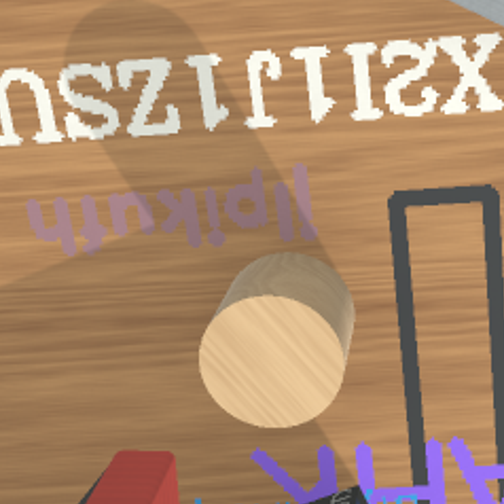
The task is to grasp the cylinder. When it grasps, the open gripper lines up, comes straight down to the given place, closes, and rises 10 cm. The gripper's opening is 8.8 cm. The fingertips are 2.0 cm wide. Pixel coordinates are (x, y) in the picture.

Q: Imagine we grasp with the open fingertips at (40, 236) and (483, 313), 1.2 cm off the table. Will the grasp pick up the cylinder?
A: Yes.
